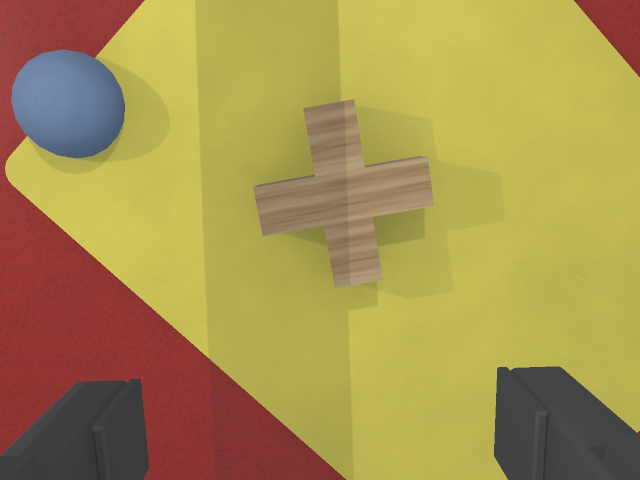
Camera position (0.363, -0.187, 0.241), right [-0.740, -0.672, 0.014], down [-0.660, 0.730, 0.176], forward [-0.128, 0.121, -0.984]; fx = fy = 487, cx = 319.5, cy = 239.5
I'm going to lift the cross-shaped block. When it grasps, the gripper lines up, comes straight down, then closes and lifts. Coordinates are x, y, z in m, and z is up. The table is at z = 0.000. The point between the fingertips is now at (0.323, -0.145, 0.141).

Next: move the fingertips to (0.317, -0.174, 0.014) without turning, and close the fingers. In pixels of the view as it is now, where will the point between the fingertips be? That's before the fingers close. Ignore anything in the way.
(366, 239)

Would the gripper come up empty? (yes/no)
yes

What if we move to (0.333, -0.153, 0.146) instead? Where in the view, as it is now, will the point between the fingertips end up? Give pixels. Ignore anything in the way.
(309, 375)

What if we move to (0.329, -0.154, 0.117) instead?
(323, 333)

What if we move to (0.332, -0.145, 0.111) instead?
(296, 342)

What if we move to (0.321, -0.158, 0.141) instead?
(367, 382)
